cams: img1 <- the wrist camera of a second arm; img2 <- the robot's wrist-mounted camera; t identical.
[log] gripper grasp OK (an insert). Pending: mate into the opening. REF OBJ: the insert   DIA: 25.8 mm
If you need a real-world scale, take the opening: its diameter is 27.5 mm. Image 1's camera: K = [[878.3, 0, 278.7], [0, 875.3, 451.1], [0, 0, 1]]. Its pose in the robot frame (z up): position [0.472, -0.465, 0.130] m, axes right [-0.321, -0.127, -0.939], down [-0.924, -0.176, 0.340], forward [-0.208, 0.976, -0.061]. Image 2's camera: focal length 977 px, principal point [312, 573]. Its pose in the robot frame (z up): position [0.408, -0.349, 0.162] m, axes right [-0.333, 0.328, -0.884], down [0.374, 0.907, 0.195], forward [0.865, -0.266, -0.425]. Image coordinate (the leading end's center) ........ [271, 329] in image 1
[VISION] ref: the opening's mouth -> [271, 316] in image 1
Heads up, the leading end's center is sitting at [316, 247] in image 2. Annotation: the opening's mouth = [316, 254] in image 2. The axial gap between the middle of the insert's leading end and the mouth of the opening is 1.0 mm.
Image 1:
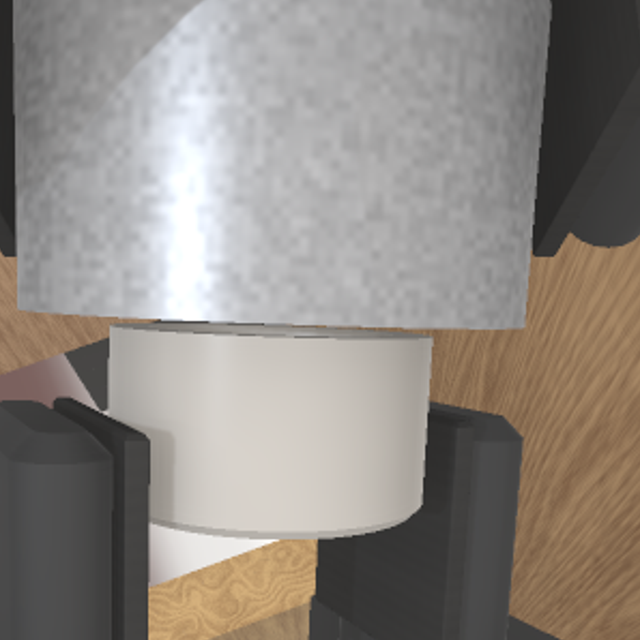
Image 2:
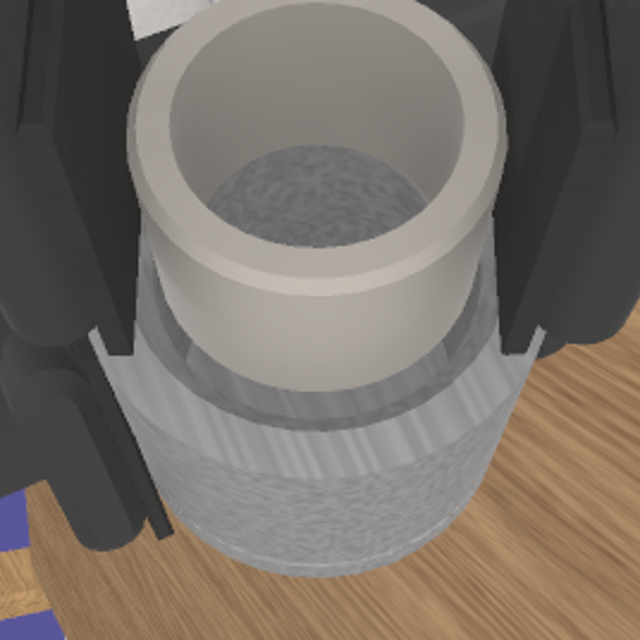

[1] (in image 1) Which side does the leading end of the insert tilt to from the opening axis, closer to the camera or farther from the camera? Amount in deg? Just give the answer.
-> 0 degrees
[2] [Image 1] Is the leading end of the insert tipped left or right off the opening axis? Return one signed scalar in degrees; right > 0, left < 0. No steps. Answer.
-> 0
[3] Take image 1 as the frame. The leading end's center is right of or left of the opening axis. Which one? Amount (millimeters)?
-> 0.0 mm
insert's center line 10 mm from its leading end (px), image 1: [267, 451]
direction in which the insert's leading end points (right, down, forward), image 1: [0.04, -0.98, -0.17]
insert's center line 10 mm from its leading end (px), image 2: [316, 162]
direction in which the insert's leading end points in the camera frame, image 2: [0.01, 0.28, 0.96]
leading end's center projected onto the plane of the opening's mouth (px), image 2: [316, 254]
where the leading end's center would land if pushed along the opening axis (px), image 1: [271, 316]
